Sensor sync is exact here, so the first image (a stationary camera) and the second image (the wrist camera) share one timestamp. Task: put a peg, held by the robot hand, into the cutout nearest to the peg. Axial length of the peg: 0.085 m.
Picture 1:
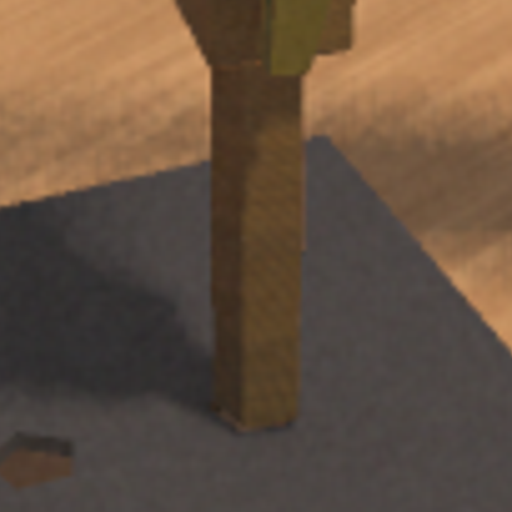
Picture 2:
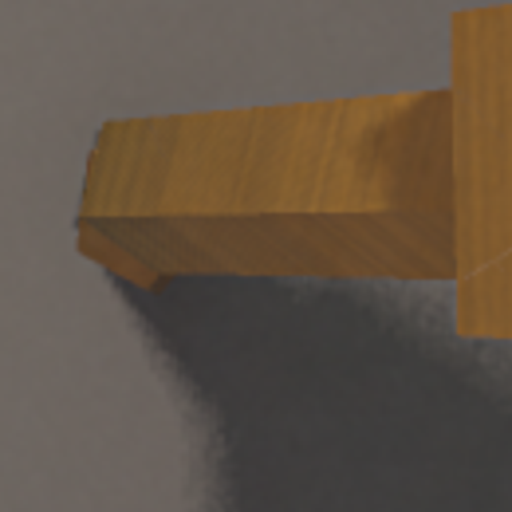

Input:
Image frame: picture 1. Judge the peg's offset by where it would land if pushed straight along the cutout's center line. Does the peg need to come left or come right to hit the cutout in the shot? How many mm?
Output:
Left, 0.8 mm

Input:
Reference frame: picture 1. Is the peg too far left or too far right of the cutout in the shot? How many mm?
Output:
Right, 0.8 mm

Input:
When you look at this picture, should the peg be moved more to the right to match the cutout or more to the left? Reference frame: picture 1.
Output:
left

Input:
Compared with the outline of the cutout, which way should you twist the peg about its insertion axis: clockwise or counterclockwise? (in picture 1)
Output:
Twist it counterclockwise.

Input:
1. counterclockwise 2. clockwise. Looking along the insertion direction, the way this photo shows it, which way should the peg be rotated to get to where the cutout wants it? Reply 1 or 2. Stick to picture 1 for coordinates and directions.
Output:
1

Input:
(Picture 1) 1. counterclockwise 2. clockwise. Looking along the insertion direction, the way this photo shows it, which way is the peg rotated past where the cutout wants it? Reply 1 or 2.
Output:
2

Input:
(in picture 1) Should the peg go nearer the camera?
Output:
No

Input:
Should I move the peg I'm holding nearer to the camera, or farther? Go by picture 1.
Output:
I should move it farther.
